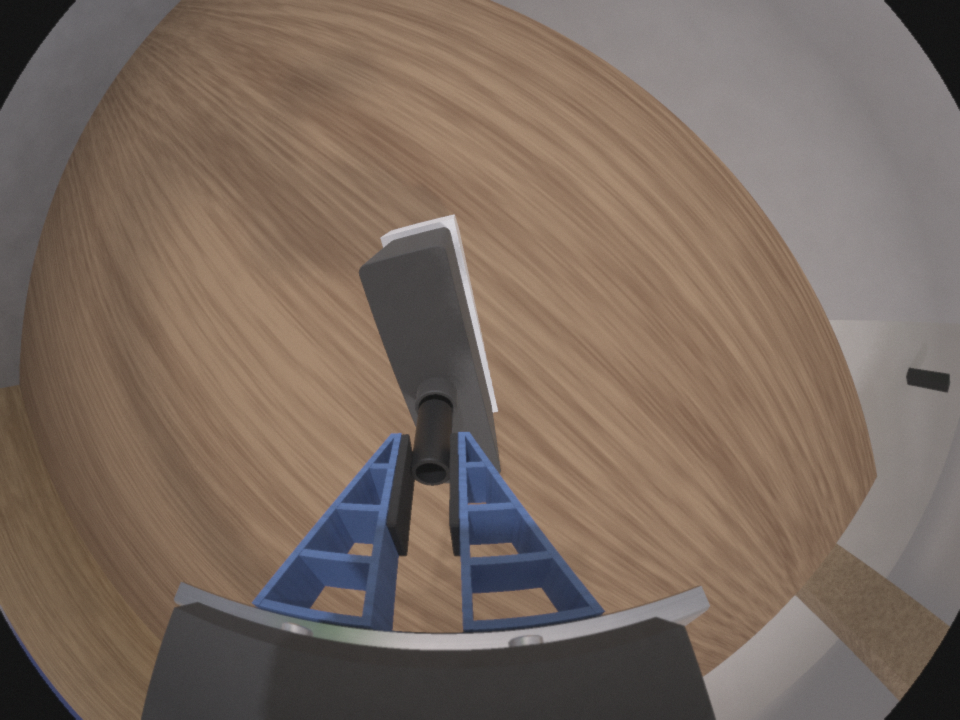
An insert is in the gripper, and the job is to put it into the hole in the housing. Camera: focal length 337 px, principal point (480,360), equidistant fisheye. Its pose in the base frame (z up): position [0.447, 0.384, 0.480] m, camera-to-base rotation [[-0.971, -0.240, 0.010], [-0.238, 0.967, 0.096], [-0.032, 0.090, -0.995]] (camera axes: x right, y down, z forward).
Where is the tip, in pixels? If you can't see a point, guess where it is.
(435,413)
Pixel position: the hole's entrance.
(435,408)
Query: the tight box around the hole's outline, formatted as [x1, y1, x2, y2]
[418, 394, 453, 422]
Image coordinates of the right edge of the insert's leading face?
(452,414)
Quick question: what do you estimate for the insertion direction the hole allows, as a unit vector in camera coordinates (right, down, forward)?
[-0.06, -0.49, 0.87]
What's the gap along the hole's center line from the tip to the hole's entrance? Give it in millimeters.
1.1 mm
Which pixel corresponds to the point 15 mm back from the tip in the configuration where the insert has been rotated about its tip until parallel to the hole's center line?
(432,444)
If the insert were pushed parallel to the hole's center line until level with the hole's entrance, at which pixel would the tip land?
(435,411)
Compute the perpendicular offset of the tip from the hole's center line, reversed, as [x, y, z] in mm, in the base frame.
[0.0, -1.0, 0.4]
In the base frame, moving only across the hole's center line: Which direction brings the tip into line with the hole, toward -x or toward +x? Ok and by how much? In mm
0.0 mm
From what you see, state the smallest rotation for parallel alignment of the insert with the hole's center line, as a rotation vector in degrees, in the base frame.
[0, 0, 0]
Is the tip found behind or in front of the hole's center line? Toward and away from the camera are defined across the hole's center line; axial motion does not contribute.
Behind
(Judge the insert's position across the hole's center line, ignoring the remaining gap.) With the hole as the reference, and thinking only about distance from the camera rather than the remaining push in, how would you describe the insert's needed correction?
Closer to the camera
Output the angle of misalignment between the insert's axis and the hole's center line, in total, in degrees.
0.0°
